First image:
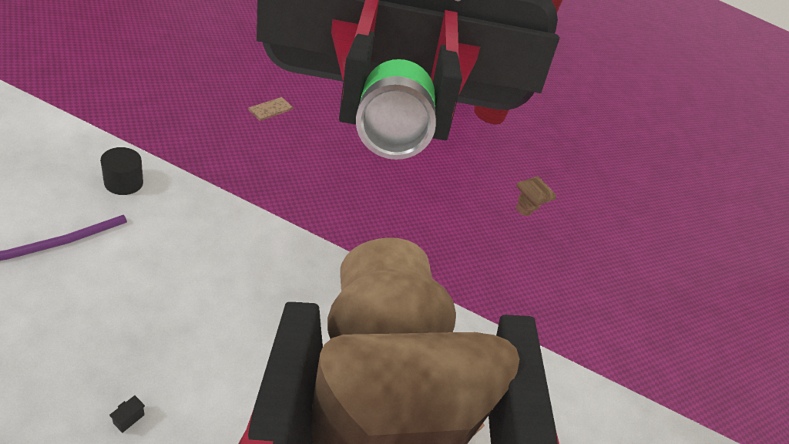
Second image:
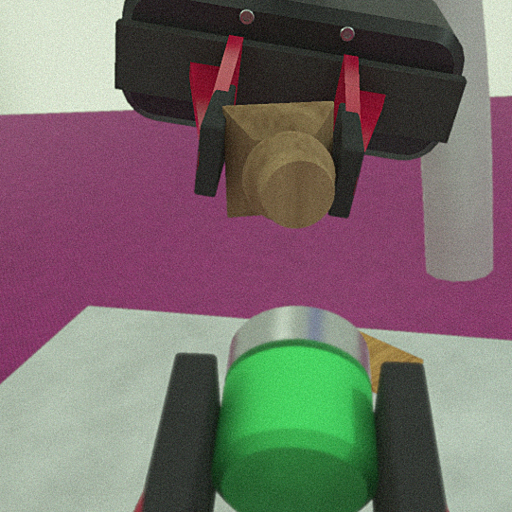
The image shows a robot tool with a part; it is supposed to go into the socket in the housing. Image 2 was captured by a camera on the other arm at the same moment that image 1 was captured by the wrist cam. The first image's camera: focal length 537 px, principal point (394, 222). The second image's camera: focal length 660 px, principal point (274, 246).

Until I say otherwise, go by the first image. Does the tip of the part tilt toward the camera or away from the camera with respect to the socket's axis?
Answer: toward

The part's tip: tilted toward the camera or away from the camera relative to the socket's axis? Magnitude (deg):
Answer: 14 degrees toward

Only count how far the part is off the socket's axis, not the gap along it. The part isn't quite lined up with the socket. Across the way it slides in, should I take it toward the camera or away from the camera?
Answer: toward

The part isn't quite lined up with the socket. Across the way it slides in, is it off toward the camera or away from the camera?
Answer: away

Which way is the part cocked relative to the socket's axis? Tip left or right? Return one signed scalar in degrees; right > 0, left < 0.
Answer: -11

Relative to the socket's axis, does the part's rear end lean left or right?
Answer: right

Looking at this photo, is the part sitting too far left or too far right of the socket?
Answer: It's sitting too far right.

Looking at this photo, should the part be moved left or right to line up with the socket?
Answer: It should be moved left.
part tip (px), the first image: (384, 264)
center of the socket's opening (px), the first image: (395, 123)
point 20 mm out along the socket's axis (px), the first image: (391, 155)
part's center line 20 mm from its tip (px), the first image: (396, 355)
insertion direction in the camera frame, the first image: [0.05, -0.55, 0.83]
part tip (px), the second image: (298, 195)
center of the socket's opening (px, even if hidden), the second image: (298, 357)
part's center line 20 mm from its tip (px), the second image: (284, 169)
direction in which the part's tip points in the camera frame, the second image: [0.16, 0.41, -0.90]
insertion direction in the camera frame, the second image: [-0.06, 0.61, -0.79]
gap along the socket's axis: 56.8 mm
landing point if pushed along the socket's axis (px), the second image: (290, 380)
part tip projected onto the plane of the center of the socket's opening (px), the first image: (396, 142)
